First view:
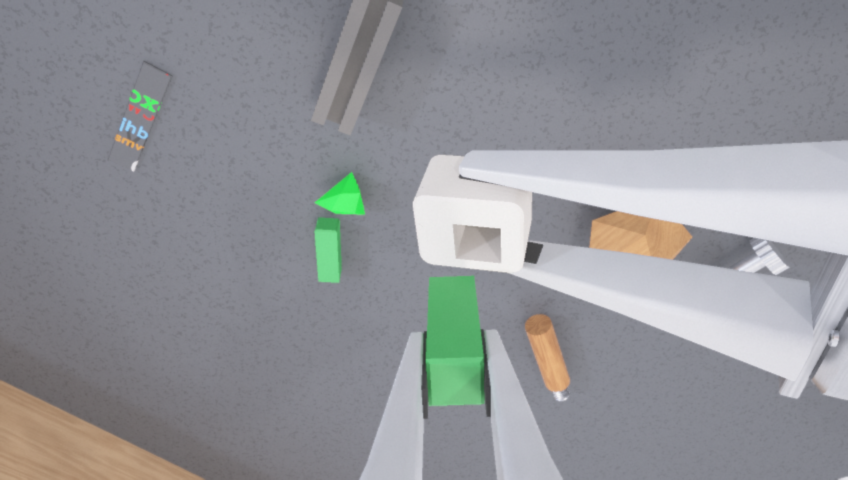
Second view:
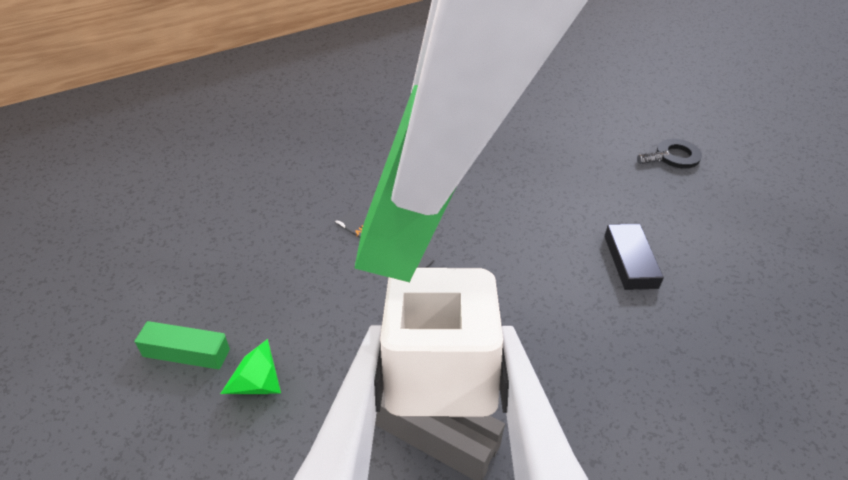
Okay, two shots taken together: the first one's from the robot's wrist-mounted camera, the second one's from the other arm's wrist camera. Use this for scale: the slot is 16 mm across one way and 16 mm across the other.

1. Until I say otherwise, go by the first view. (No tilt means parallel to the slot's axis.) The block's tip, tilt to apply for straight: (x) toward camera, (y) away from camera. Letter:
x
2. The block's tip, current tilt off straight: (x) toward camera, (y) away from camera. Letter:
y
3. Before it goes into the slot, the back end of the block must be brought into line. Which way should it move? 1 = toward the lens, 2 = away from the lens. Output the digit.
2
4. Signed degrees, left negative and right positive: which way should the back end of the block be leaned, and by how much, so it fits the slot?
-8.8°
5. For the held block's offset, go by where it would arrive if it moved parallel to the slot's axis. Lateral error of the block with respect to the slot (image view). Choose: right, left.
Left
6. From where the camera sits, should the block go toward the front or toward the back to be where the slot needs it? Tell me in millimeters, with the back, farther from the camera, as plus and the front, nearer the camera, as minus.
-13.9 mm
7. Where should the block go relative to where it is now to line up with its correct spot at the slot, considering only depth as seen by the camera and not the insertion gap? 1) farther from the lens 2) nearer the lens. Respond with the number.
2
